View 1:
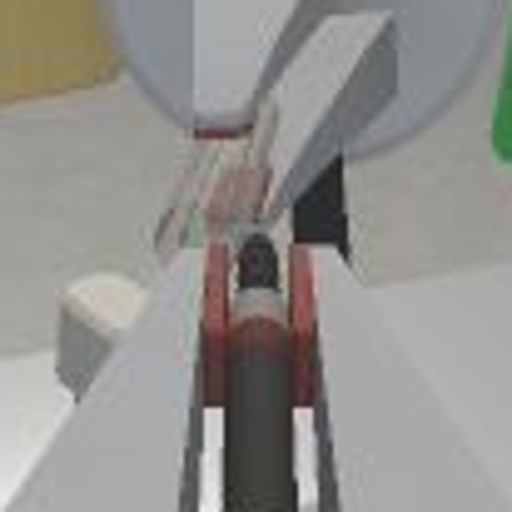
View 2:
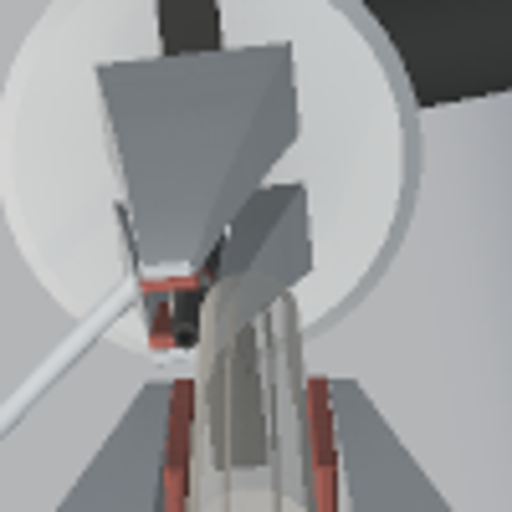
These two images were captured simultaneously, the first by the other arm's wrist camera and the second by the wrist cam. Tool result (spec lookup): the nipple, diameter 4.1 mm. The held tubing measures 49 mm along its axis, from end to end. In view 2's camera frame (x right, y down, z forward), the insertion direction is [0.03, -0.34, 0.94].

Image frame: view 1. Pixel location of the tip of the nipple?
[258, 248]
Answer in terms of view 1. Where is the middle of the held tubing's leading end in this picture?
[197, 244]
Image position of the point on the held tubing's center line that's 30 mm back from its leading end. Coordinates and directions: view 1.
[229, 157]
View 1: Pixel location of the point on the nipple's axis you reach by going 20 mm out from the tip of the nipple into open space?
[258, 178]
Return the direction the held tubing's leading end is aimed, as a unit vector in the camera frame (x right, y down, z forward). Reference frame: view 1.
[-0.10, 0.41, -0.91]
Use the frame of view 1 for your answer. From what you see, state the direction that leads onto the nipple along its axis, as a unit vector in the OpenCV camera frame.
[0.01, 0.41, -0.91]
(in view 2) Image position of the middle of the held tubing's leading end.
[249, 317]
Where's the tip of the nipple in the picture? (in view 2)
[186, 336]
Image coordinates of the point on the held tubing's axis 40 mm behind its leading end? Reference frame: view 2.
[251, 495]
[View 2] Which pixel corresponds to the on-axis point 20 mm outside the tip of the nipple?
[176, 386]
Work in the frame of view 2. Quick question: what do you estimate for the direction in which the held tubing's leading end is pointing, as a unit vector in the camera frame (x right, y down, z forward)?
[0.01, -0.43, 0.90]
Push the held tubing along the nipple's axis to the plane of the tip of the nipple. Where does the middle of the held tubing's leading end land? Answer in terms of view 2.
[251, 270]
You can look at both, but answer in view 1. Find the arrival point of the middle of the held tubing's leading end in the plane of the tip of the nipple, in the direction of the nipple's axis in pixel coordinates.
[190, 325]
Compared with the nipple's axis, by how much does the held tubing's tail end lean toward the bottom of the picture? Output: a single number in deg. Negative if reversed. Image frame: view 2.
+6
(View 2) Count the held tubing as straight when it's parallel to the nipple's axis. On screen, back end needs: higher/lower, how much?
Higher, 6°
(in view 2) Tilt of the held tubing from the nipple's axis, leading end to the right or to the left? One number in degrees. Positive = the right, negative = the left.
-1
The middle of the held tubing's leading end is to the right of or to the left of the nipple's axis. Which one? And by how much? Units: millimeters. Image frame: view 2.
Right, 7.5 mm
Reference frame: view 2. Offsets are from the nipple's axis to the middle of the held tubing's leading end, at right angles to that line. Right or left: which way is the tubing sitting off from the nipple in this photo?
right
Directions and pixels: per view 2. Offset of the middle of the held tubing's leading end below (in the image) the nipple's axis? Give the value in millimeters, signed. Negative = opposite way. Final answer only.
-7.8
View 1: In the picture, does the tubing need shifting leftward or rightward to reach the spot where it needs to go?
It needs shifting rightward.
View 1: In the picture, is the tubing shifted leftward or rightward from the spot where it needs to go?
It's shifted leftward.
